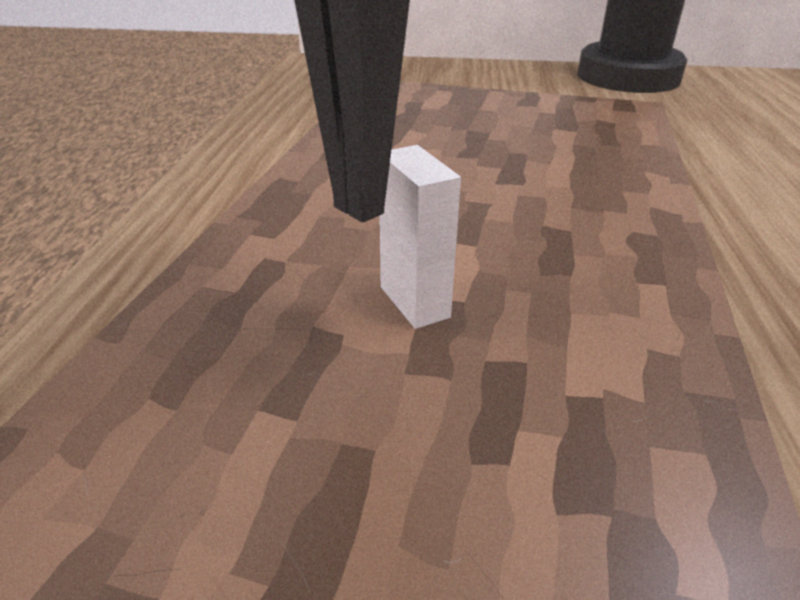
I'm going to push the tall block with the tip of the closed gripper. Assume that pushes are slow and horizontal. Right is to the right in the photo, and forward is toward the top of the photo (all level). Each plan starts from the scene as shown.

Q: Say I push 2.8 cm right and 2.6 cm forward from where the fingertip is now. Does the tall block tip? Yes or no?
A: Yes

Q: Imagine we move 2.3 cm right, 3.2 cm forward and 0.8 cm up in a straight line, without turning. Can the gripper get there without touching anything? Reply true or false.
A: false

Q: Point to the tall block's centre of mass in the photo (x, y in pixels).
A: (416, 238)
